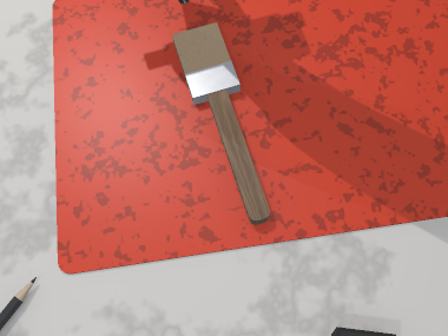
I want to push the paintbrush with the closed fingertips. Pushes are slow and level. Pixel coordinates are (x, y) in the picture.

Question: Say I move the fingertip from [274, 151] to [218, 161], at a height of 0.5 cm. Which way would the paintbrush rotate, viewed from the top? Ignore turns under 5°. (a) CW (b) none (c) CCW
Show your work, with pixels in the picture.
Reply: In the picture, it goes mostly left.
The center of mass is at [219, 101].
The push's line passes below the center of mass.
Pushing left, below the center of mass, turns it clockwise.
Answer: a
